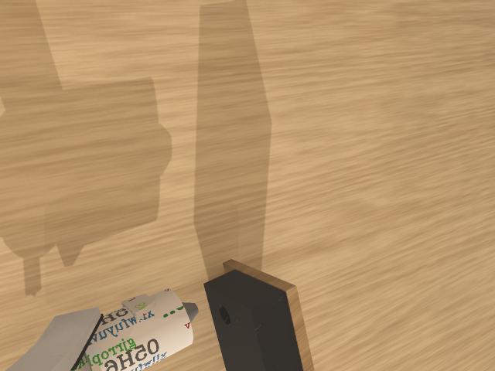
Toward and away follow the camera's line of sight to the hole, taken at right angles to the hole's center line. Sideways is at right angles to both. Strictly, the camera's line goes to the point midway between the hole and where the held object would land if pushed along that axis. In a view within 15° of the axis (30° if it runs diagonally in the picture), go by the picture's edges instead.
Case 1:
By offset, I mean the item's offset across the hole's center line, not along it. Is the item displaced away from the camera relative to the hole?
No

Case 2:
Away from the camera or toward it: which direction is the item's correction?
Away from the camera.

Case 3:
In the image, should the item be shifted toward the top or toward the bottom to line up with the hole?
Toward the bottom
